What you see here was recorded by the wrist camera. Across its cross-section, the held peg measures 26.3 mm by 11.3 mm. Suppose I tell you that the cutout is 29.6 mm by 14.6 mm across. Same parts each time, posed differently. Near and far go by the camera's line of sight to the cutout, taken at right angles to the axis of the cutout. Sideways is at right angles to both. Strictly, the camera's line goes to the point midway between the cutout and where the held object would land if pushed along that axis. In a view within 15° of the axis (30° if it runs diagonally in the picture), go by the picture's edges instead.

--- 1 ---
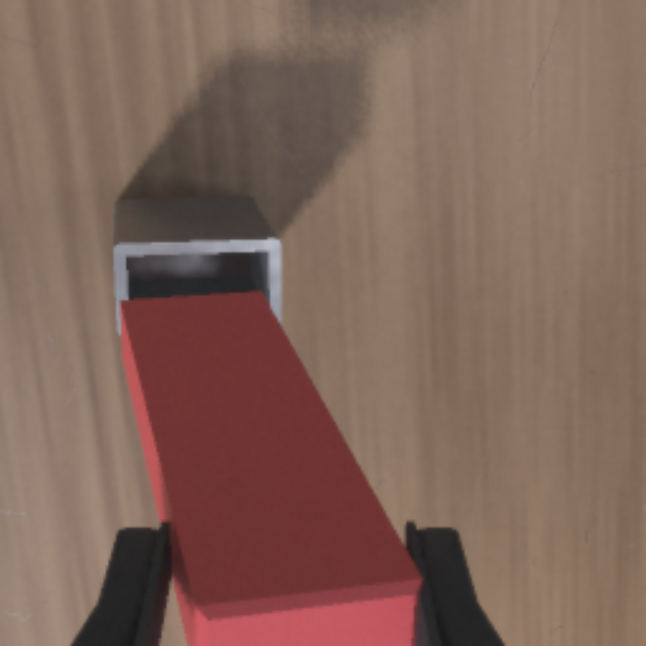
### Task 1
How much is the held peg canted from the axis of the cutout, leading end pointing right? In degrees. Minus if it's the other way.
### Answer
-5
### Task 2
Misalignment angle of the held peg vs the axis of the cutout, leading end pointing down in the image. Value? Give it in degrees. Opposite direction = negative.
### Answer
-7
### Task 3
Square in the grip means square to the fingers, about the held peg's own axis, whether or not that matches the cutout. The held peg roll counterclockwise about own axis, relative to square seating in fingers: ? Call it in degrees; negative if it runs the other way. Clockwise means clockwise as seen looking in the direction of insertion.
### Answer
-1
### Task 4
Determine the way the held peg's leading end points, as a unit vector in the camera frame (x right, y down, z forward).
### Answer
[-0.22, -0.41, 0.89]

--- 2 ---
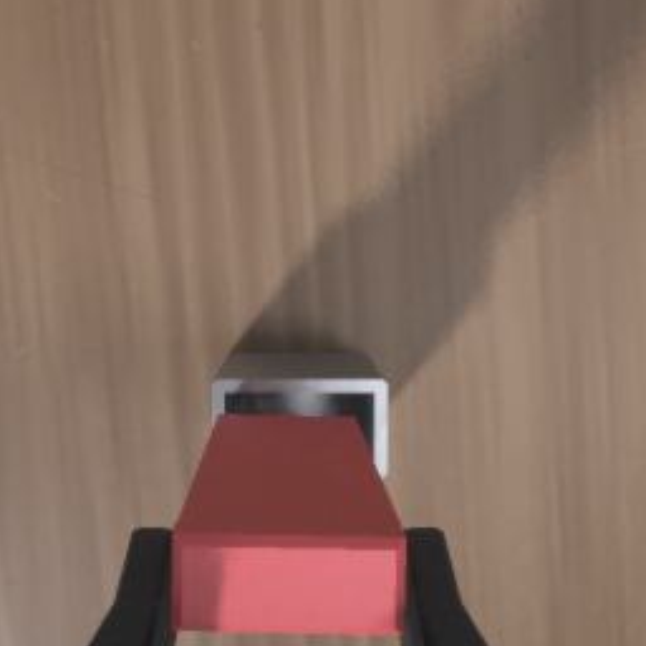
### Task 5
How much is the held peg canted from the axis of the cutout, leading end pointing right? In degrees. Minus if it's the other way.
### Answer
0
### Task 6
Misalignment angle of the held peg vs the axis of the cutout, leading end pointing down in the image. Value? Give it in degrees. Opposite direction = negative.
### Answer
1
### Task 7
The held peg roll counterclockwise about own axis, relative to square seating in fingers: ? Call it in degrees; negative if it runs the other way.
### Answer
-1
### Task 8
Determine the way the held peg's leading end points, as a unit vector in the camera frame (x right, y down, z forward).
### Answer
[0.00, -0.09, 1.00]

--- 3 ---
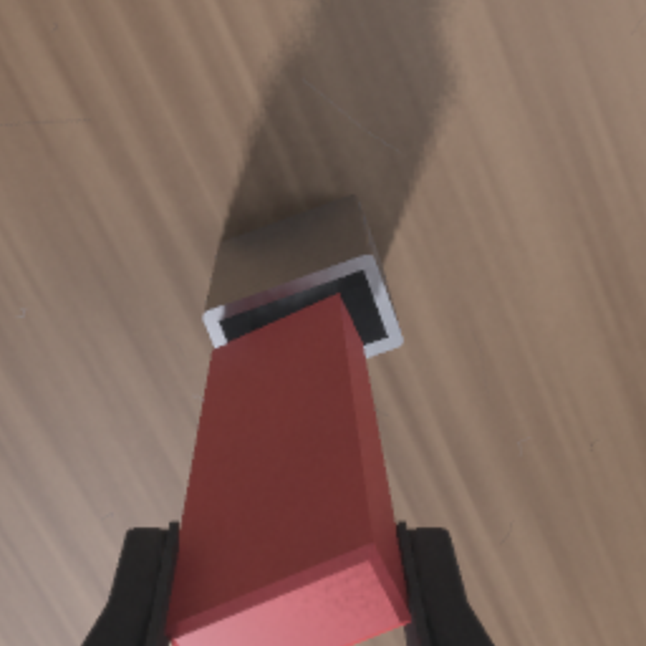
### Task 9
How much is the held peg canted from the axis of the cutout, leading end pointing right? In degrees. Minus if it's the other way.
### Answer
0
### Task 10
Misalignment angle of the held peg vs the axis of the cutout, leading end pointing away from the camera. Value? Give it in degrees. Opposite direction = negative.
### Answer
0
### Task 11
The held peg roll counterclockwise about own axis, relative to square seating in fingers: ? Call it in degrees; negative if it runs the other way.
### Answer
25
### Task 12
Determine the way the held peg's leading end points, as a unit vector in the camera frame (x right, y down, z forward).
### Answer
[0.00, -0.35, 0.94]

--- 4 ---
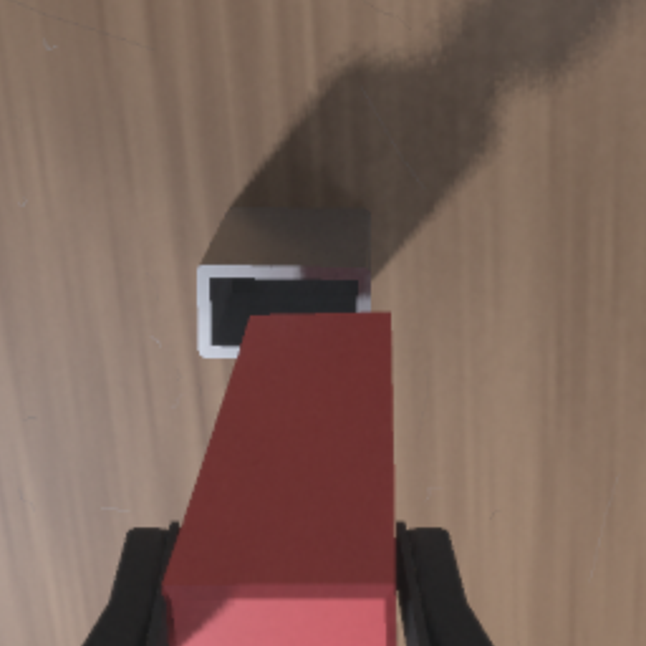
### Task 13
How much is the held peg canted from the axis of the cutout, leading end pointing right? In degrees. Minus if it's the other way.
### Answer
1
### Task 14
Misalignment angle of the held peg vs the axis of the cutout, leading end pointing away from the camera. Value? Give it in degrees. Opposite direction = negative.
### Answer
-1
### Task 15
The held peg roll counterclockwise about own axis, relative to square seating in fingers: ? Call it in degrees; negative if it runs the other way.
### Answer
3
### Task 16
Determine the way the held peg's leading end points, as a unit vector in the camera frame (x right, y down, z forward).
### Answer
[0.08, -0.36, 0.93]

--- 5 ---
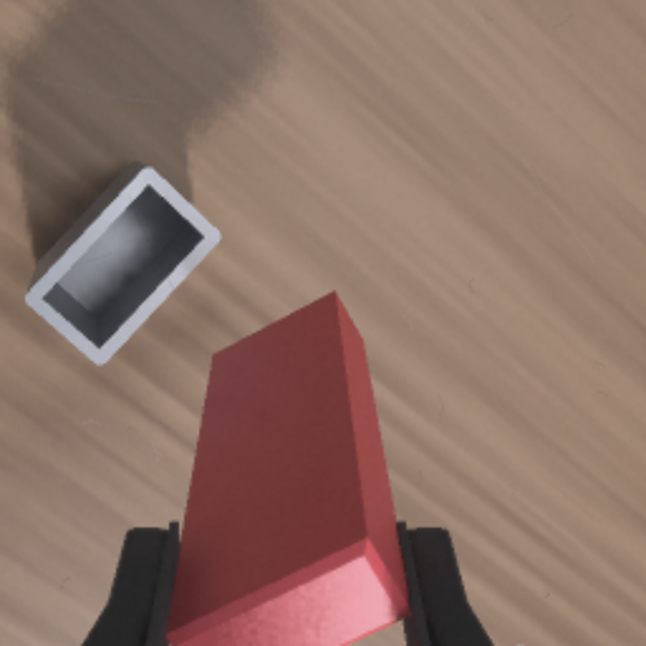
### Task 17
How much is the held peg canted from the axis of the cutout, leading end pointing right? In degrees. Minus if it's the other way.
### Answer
10
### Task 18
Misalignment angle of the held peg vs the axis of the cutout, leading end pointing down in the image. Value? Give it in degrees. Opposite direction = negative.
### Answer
-9
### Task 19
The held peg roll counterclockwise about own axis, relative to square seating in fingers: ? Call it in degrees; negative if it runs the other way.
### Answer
29
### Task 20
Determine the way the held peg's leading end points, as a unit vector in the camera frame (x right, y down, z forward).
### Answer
[0.00, -0.35, 0.94]

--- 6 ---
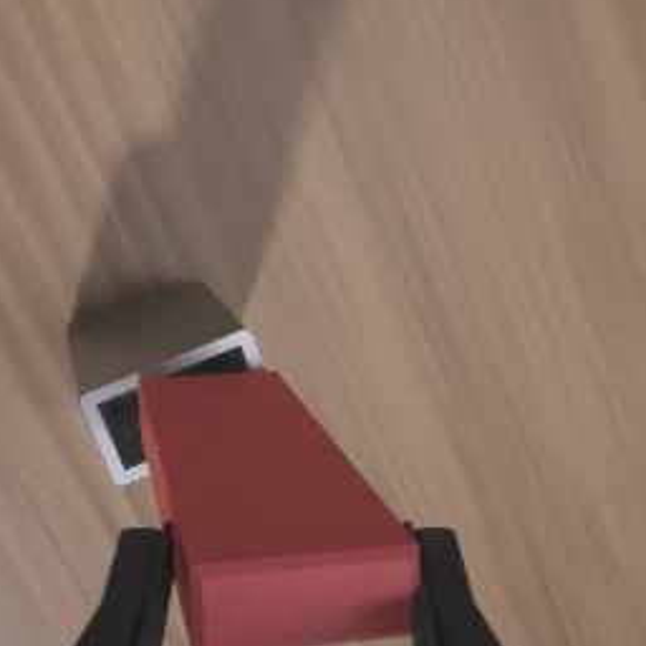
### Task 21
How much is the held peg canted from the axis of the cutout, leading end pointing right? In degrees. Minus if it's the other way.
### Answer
1
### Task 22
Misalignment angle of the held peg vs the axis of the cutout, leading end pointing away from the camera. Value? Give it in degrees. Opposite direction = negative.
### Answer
4
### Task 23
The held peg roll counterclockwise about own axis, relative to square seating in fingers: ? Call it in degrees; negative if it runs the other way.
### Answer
1
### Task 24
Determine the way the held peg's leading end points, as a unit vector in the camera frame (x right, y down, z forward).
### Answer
[-0.19, -0.20, 0.96]

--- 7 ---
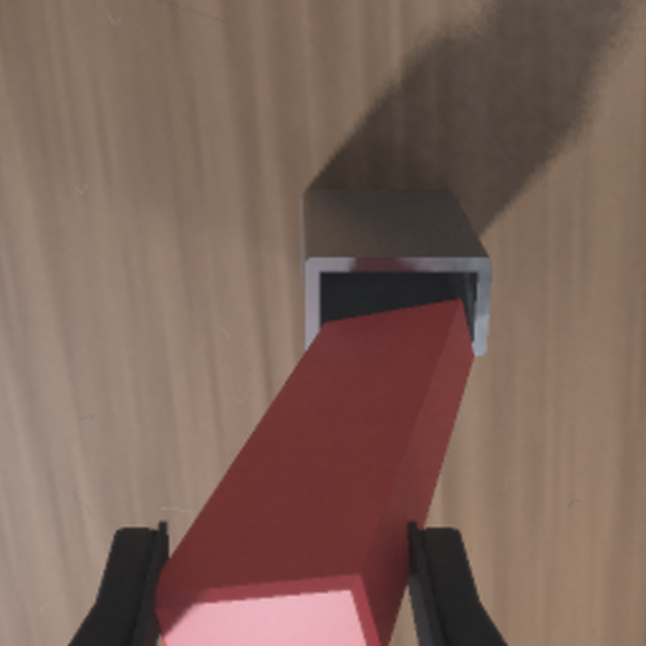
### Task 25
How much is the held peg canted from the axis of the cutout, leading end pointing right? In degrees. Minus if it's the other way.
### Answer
14
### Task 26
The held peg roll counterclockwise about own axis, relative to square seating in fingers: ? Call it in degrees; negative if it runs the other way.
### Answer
16
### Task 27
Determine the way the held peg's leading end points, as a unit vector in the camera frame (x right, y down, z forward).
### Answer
[0.26, -0.37, 0.89]

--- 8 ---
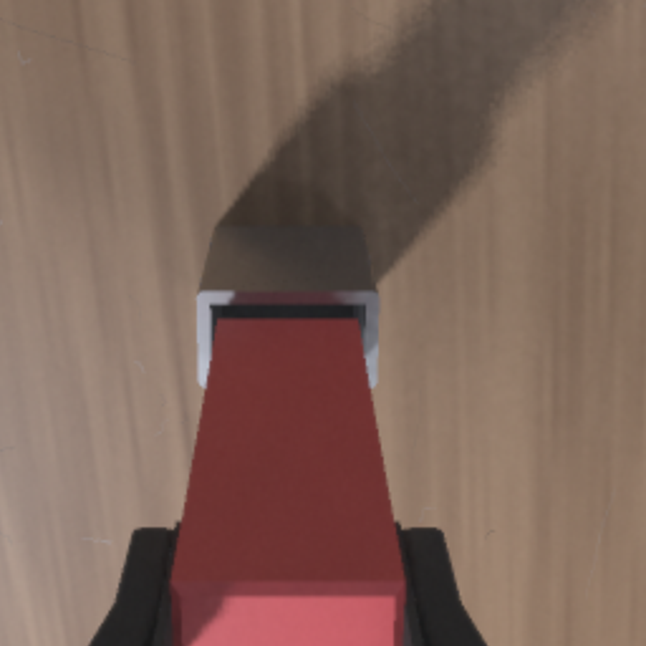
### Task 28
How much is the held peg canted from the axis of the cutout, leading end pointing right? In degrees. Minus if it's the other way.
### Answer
0
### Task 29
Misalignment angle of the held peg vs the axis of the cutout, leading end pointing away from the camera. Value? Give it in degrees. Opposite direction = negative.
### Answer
0
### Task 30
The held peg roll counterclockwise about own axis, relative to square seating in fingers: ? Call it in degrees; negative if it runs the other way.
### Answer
0
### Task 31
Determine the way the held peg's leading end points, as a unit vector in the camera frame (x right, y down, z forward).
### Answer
[0.00, -0.35, 0.94]
